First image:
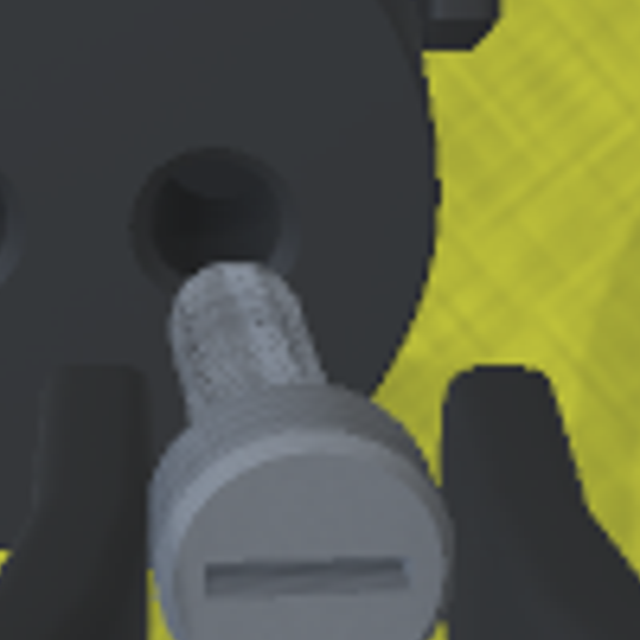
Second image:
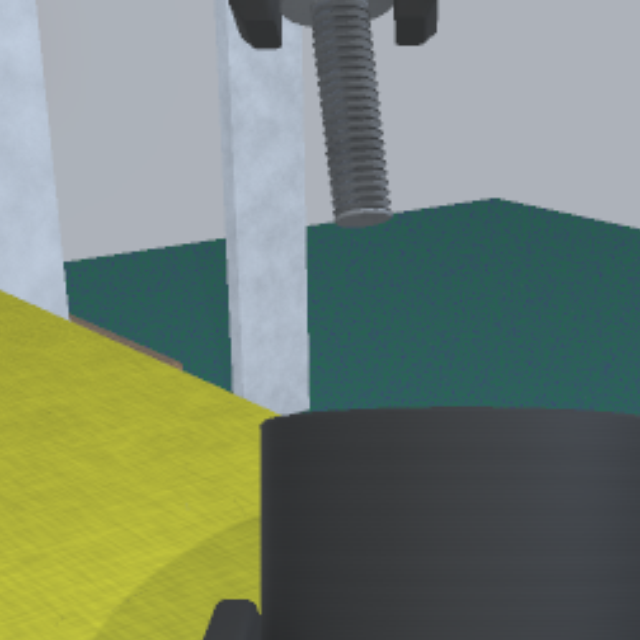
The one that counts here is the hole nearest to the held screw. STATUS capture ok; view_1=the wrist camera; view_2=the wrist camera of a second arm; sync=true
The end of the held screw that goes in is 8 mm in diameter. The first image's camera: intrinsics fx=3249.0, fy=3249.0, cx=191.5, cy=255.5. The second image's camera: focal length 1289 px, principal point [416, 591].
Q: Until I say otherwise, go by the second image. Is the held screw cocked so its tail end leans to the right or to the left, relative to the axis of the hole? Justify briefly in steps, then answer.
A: Tip at [363, 220]
20 mm back along its center line: [345, 66]
If it were straight, that would be at [363, 65]
The difference has a component of 17.9 px to the left
At about 7.66 px/mm, that's 17.9 / 7.66 = 2.3 mm
Its tail end leans asin(2.3 / 20) = 7° that way, so its tip points to the right
Final answer: Left
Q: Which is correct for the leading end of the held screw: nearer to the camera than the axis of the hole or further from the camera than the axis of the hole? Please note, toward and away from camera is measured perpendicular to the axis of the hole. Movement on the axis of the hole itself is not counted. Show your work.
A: The second image: tip at [363, 220], hole at [375, 425]
The first image: tip at [234, 320], hole at [215, 229]
Let g be the gap along the axis, d the offset away from the second image's camera, and s the offset to the right in the second image
s ≈ -1.6 mm
In the second image it looks 26.7 mm out along the axis: 1.0 g - 0.07 d = 26.7
In the first image it looks 5.4 mm out along the axis: 0.33 g + 0.94 d + 0.07 s = 5.4
Solving: g = 26.5 mm, d = -3.4 mm
Final answer: Nearer
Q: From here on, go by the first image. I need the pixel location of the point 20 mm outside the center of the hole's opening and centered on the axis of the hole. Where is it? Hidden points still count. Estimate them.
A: [210, 336]
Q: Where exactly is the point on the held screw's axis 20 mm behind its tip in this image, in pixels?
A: [273, 455]
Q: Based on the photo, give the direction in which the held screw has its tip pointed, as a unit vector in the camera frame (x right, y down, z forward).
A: [-0.09, -0.35, 0.93]
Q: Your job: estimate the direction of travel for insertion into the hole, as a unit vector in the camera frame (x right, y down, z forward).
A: [0.02, -0.34, 0.94]
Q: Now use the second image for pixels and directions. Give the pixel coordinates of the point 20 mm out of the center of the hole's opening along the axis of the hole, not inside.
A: [375, 275]
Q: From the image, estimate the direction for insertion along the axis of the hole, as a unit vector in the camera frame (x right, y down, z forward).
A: [0.00, 1.00, 0.05]
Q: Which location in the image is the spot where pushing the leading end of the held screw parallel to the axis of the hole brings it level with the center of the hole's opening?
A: [363, 423]
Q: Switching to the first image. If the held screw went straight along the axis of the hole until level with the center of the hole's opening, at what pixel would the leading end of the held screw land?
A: [238, 179]
